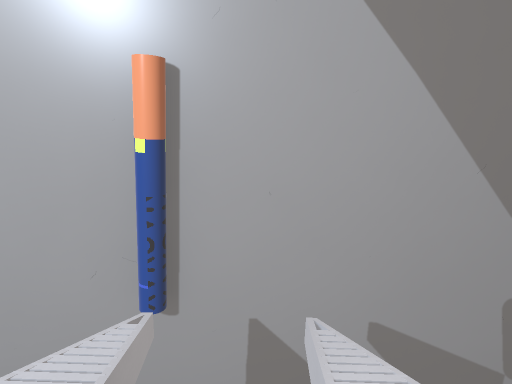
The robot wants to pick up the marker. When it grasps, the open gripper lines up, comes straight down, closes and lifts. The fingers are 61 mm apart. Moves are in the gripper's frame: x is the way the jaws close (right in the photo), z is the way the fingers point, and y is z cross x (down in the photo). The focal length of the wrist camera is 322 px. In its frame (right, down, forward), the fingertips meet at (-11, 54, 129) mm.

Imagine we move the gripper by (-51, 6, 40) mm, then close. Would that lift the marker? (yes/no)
no
